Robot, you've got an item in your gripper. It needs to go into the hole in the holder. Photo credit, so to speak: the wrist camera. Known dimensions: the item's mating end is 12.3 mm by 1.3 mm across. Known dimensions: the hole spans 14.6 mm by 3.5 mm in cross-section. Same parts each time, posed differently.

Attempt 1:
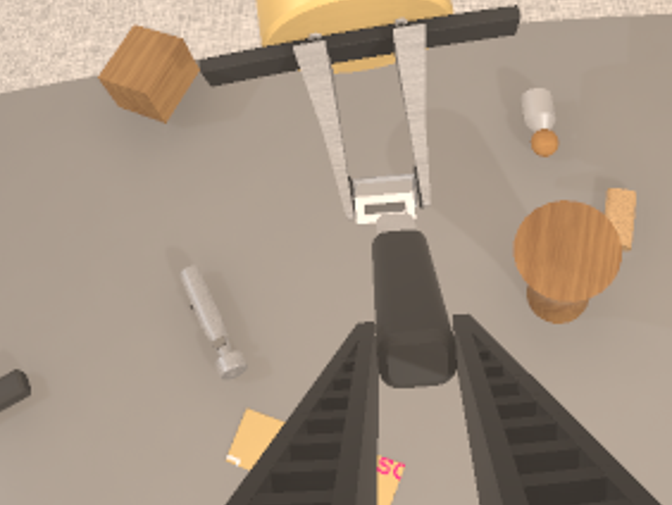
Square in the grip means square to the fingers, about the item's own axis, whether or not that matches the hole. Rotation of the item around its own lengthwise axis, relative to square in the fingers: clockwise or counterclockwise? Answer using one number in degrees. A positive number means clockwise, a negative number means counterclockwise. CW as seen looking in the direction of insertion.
0.0
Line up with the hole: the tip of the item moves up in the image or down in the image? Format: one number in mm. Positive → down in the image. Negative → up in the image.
0.4
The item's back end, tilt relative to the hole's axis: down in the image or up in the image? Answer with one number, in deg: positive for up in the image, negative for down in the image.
-1.8
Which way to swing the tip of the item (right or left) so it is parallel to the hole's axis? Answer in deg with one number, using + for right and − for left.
2.0
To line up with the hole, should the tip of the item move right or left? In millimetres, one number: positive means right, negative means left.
-3.1

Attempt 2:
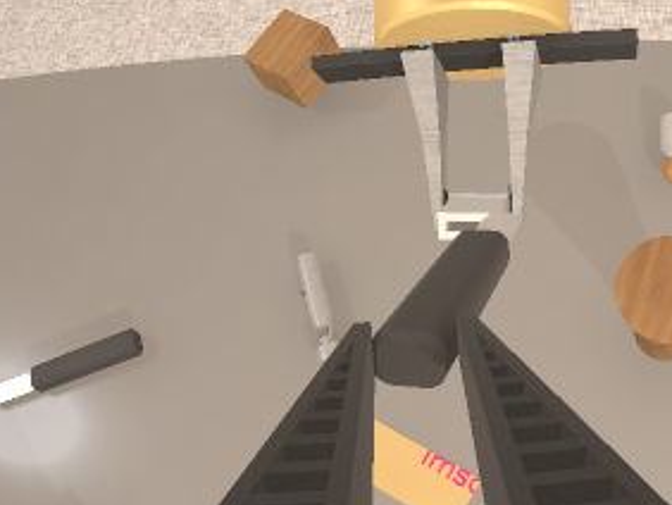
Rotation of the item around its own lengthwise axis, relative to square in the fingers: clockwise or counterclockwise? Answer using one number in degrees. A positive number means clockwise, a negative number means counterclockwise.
1.6
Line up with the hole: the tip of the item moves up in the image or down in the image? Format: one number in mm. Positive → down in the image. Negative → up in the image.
7.0
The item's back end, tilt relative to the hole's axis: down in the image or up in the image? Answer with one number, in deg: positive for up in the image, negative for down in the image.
-1.8
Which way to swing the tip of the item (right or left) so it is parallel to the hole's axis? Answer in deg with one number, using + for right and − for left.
-2.7
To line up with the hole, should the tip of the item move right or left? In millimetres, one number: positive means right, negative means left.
-14.4

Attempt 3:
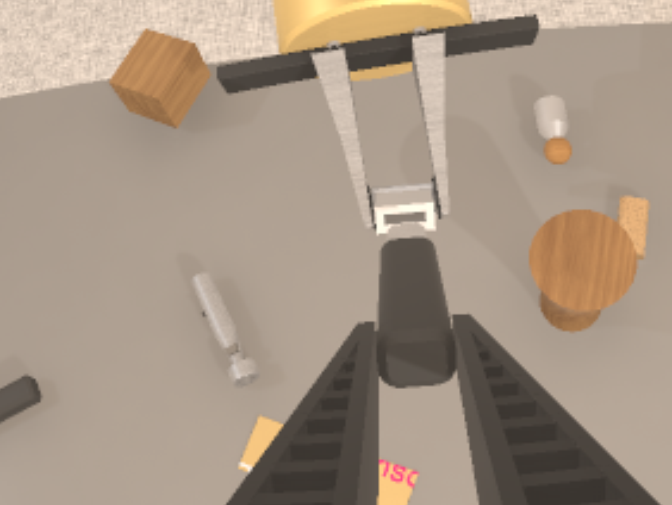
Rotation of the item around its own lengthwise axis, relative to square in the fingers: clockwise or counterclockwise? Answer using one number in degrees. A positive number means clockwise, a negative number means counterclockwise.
0.0
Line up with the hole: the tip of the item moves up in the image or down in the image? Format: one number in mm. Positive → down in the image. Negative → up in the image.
0.0
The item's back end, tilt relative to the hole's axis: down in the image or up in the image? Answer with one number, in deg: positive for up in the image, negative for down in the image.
0.0
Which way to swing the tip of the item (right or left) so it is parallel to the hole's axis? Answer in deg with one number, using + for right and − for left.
0.0
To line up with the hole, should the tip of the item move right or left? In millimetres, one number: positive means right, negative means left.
0.0

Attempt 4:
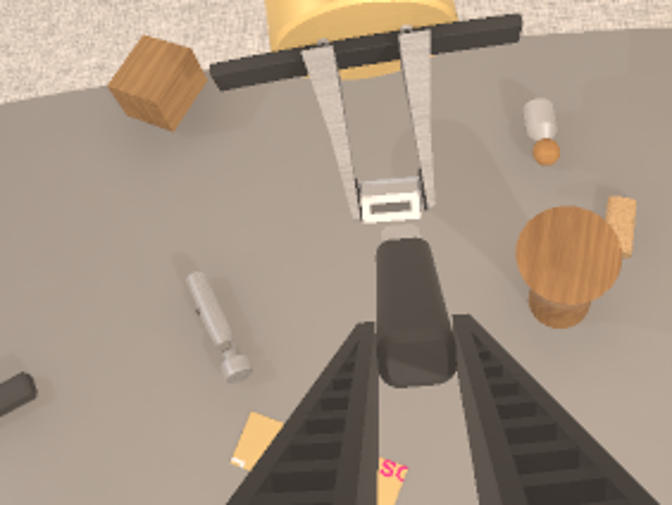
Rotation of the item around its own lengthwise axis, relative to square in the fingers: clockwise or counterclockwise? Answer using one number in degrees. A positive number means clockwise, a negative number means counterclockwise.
0.0
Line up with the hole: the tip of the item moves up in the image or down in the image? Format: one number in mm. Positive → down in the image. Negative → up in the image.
-2.9
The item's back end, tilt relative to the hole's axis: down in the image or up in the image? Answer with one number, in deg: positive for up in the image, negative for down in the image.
-1.4
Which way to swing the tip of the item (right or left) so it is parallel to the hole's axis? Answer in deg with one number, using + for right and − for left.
1.2
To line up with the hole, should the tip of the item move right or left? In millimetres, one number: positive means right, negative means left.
-3.1

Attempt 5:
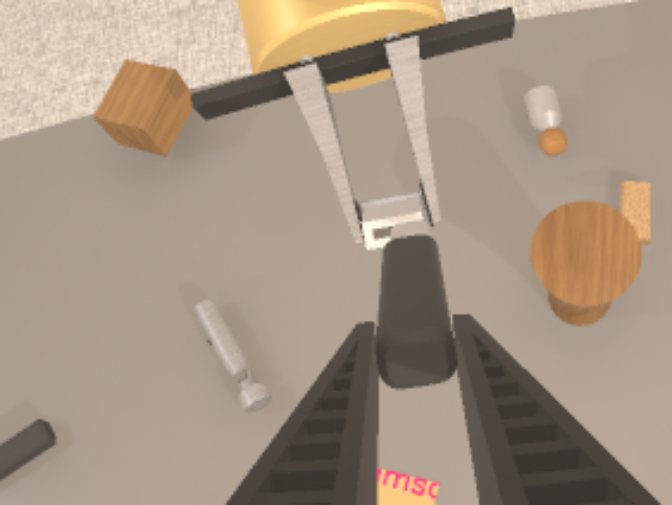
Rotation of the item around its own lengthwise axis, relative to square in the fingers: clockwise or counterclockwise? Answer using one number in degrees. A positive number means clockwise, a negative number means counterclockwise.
-5.2
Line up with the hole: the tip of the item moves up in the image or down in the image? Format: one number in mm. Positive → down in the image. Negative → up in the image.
3.4
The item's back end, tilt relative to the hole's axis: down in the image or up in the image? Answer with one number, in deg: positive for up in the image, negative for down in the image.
-0.5
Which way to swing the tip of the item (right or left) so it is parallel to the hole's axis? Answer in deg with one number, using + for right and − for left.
-0.7
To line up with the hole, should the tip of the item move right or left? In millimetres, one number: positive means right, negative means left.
-5.3

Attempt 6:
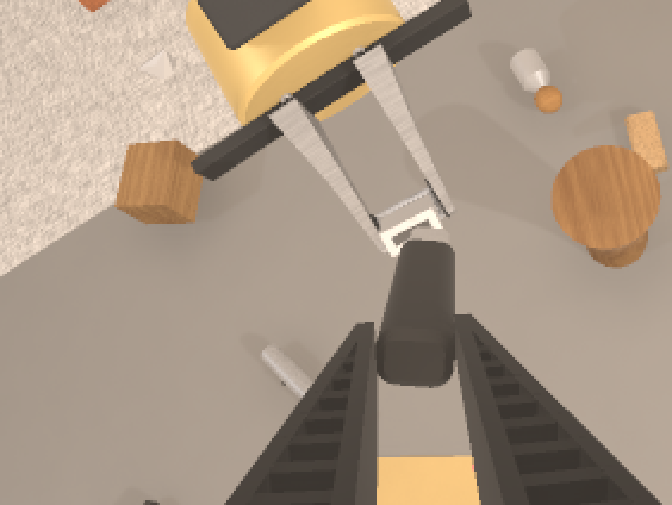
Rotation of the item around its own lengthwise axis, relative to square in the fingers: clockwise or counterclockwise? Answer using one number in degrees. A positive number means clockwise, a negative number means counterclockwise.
8.4
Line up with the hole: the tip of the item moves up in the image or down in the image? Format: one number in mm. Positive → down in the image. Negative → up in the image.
4.2
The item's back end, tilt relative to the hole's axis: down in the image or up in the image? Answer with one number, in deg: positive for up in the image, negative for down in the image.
0.6
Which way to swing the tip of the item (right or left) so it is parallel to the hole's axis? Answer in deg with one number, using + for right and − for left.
-4.3
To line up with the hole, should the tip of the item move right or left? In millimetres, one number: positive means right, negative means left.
-6.1

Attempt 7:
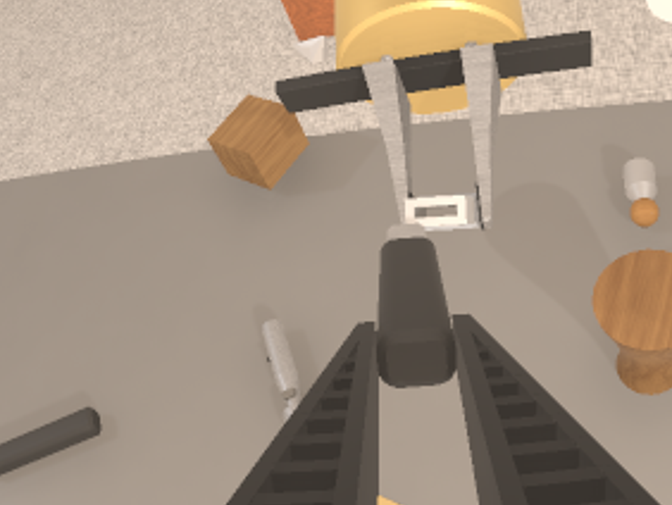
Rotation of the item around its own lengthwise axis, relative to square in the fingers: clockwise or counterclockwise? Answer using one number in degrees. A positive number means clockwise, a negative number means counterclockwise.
0.0
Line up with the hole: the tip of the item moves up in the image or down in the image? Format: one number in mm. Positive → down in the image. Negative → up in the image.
-4.6
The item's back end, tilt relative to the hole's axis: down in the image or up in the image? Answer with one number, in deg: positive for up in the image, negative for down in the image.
-12.8
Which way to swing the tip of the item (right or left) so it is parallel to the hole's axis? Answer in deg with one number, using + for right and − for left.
11.9
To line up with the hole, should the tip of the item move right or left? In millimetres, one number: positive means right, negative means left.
10.0
